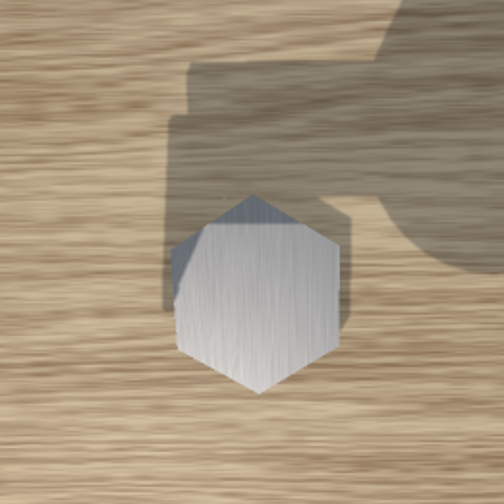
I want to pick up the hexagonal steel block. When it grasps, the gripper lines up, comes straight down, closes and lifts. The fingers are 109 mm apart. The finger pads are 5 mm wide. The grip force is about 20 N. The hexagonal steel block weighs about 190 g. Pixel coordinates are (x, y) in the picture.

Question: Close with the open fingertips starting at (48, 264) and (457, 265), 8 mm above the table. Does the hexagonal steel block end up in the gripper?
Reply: Yes
